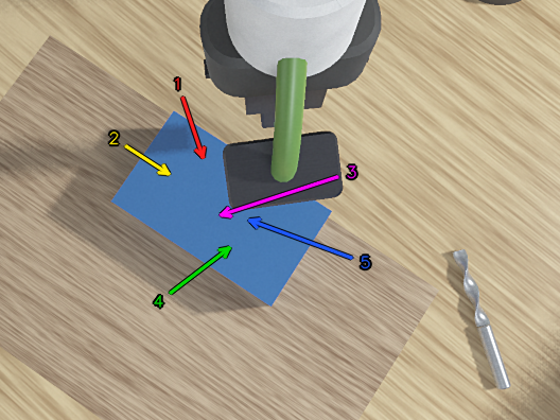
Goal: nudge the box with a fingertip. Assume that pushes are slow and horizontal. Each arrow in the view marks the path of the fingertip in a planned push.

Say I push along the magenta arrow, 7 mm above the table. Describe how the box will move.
It slides, and turns clockwise by about 15° (seen from above).
